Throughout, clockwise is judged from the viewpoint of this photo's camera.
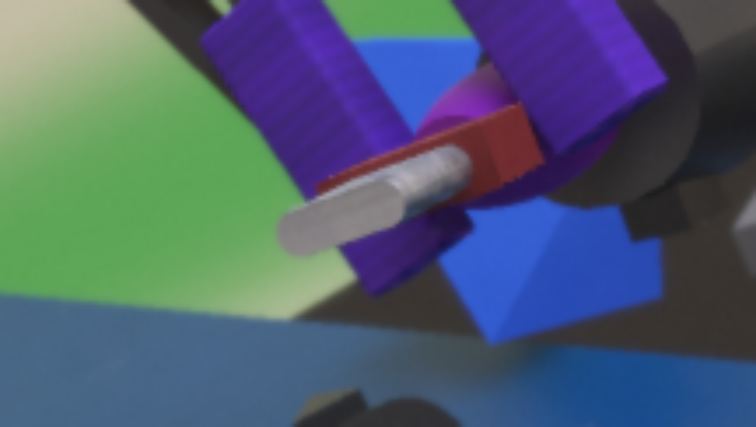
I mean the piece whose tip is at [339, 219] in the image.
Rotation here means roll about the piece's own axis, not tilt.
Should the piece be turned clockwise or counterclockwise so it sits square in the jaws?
counterclockwise

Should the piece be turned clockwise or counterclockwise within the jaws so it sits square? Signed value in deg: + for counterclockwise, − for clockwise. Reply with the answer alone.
15
